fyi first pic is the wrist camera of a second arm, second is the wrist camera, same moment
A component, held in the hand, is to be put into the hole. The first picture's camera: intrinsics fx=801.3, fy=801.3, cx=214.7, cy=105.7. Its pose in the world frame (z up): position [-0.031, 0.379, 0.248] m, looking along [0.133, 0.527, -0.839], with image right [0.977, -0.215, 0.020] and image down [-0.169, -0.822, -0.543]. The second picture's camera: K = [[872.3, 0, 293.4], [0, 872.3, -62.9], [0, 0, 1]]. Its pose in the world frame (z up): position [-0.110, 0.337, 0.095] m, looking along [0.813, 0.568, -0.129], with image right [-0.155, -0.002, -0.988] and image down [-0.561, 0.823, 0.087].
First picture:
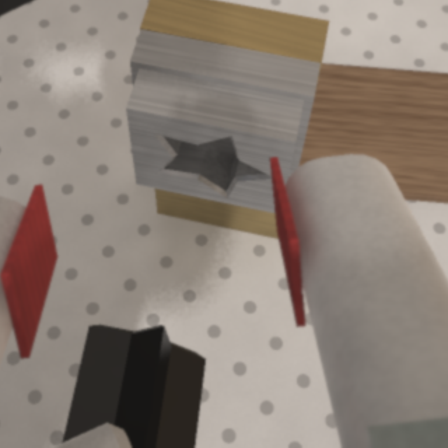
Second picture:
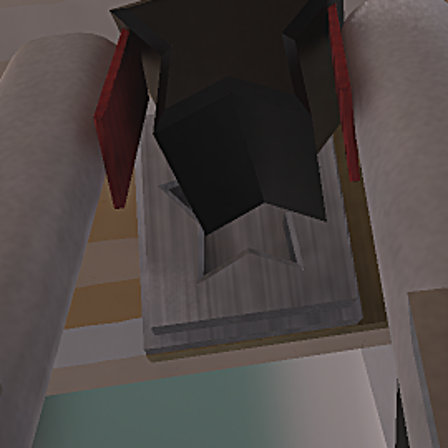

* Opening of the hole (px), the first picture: (208, 165)
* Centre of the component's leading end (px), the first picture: (142, 344)
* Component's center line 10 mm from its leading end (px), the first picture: (134, 393)
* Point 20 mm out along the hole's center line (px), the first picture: (188, 245)
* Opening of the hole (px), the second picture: (243, 202)
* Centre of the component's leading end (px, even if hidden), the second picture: (261, 153)
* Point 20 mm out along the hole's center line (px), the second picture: (245, 170)
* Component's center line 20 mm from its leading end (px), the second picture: (243, 86)
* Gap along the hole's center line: 42 mm
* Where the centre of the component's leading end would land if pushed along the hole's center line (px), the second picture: (253, 225)
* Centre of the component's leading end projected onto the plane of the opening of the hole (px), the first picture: (191, 164)
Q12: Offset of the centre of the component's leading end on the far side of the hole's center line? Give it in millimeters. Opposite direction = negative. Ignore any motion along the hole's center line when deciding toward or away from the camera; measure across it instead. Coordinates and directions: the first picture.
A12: 2
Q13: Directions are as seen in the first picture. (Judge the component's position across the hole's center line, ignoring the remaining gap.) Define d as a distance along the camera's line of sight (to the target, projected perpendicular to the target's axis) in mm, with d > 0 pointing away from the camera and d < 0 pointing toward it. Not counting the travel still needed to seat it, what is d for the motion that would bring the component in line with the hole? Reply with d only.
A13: -2
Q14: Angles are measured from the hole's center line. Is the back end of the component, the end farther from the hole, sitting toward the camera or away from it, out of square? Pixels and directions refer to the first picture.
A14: Toward the camera
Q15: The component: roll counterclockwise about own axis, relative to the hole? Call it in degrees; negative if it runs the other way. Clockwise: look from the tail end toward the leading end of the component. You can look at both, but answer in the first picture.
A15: -3
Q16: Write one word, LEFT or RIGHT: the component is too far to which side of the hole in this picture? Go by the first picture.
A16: LEFT
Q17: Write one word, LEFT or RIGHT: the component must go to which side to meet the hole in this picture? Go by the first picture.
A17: RIGHT
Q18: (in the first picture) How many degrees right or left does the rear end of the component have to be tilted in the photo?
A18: 5° left.
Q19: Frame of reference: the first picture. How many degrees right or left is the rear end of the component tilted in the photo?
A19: 5° right.
